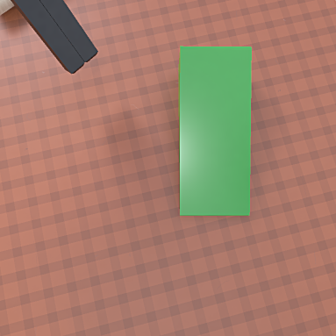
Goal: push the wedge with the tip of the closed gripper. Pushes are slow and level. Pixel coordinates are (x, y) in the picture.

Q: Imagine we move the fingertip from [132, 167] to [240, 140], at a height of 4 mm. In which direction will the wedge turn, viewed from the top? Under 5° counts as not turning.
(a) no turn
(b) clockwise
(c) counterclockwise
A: c

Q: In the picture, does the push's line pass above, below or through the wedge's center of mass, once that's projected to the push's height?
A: Below it

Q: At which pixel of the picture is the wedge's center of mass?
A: [213, 114]
